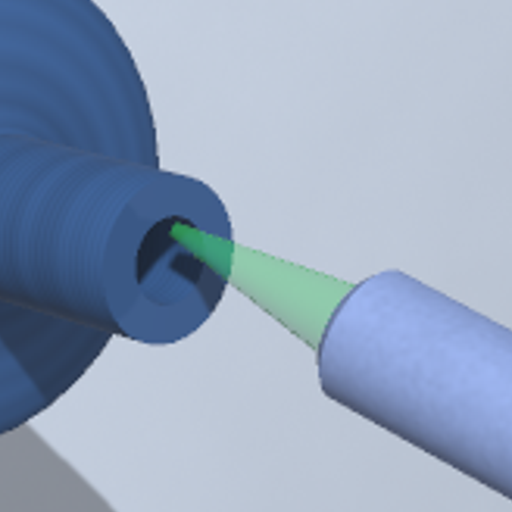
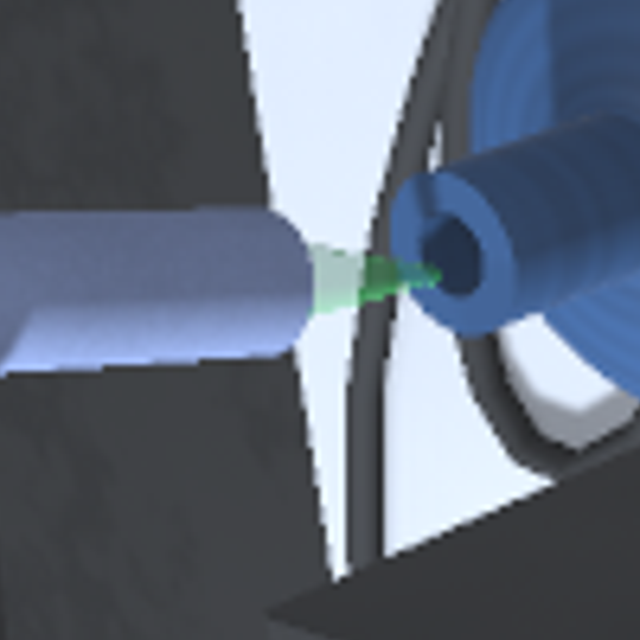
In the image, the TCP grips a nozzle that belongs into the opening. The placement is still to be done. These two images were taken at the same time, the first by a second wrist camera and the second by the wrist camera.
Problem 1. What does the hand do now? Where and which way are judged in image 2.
Swing the nozzle's back end 12.3° down in the image and 9.9° away from the camera, pivoting on its tip. Shift the nozzle 1 mm up in the image and 2 mm toward the camera. Then slide it straight in.
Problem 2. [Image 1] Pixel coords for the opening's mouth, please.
(170, 260)
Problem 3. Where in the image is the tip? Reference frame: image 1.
(176, 230)
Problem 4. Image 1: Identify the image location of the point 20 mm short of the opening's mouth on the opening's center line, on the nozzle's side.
(380, 318)
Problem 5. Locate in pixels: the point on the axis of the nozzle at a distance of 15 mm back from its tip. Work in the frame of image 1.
(337, 319)
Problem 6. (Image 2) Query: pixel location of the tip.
(435, 274)
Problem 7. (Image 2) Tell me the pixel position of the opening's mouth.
(450, 253)
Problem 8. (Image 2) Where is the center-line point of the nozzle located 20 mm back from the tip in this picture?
(237, 282)
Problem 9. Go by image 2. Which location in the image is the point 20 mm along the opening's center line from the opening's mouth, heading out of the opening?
(240, 330)
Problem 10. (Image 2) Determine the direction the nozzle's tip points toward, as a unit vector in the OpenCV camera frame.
[0.86, 0.01, 0.52]
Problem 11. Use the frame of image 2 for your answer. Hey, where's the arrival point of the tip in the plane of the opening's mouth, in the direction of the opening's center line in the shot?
(438, 273)
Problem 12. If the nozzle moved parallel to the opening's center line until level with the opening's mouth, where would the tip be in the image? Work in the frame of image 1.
(173, 230)
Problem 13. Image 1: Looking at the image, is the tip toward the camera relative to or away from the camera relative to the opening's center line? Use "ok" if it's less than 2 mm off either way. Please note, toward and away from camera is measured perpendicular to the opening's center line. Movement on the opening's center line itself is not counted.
ok
